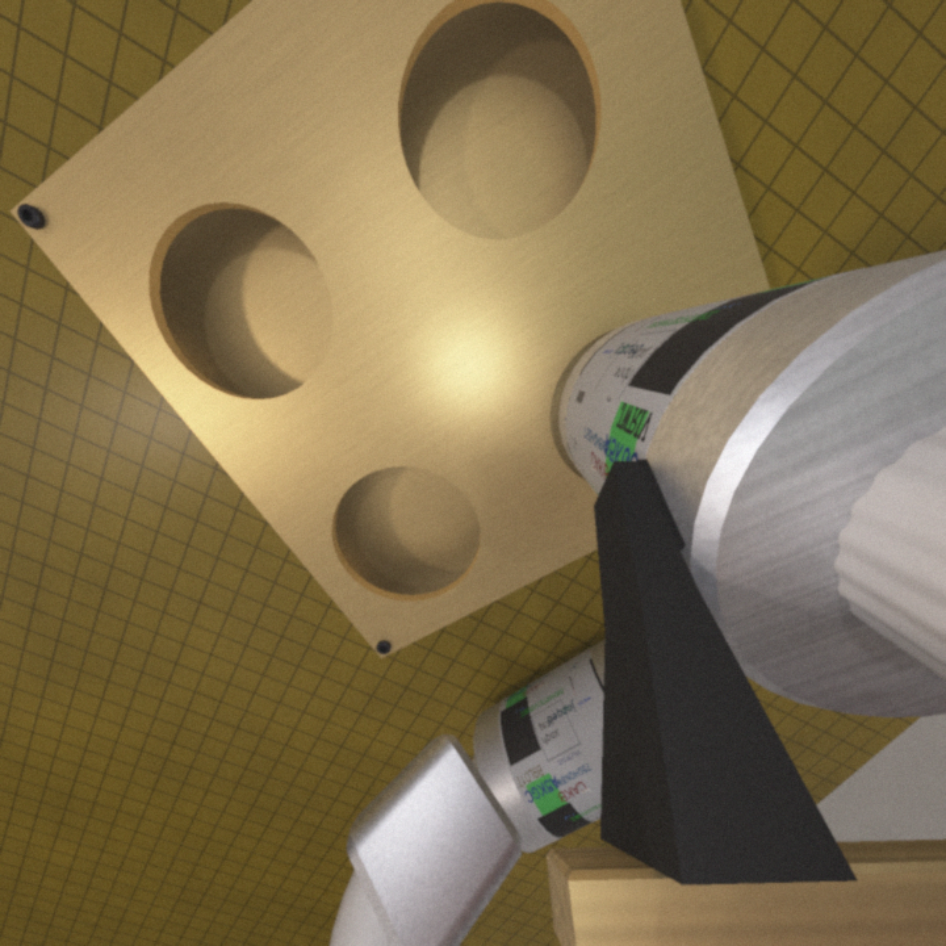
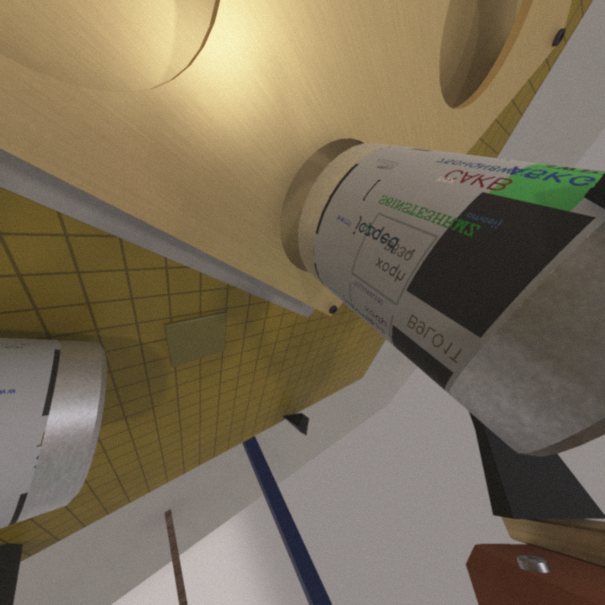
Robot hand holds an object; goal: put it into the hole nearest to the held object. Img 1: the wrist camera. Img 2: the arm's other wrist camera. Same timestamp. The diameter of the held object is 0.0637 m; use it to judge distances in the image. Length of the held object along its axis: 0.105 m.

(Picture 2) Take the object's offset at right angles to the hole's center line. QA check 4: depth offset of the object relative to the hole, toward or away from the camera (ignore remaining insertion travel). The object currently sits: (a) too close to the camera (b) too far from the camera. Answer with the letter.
b
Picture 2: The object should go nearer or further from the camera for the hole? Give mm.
Nearer, 1 mm.
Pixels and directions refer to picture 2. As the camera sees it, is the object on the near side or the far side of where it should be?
the far side
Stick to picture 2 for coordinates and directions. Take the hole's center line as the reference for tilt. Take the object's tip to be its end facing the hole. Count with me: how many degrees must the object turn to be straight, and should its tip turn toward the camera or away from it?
3 degrees, toward the camera.
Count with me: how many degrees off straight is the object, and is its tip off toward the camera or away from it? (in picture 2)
3 degrees, away from the camera.
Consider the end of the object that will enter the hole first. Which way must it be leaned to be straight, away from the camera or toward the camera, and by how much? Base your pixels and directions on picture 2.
Toward the camera, 3°
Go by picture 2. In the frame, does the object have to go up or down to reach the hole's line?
It has to go down in the frame.
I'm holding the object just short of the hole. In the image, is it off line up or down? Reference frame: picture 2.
up
